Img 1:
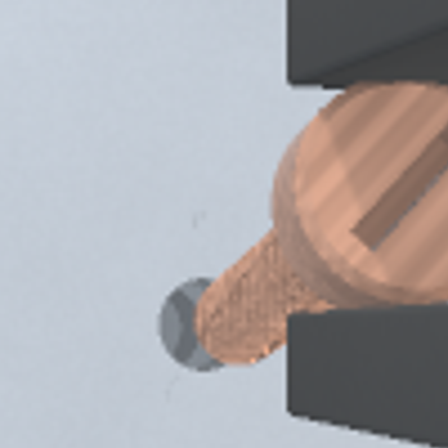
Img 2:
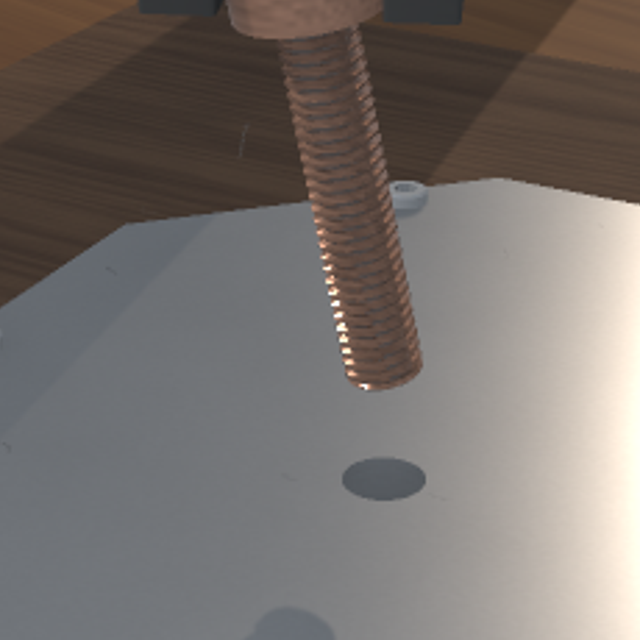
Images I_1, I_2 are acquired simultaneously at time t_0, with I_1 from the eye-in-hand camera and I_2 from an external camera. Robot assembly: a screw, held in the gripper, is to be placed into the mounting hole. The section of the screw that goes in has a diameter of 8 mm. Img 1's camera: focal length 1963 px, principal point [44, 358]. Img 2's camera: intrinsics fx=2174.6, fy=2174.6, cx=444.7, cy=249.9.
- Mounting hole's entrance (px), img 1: [203, 324]
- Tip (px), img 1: [236, 322]
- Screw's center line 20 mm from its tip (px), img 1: [301, 272]
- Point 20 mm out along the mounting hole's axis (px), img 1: [273, 320]
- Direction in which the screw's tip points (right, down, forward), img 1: [-0.15, 0.18, 0.97]
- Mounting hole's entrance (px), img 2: [383, 478]
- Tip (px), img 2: [384, 371]
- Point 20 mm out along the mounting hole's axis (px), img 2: [386, 303]
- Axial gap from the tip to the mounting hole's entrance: 12.9 mm
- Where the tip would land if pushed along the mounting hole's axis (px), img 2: [383, 483]
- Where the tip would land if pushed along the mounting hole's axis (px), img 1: [193, 325]

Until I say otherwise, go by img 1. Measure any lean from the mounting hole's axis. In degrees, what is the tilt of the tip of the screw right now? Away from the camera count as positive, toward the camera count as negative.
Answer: +3°

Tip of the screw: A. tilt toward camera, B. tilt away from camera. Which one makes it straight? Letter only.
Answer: A

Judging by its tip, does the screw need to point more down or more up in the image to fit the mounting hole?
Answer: up

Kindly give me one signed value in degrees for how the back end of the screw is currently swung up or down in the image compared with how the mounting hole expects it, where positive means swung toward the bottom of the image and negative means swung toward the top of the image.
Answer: -10°

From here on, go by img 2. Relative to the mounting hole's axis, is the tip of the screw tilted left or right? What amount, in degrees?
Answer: 10 degrees right

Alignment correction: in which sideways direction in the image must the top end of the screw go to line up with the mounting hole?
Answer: Right
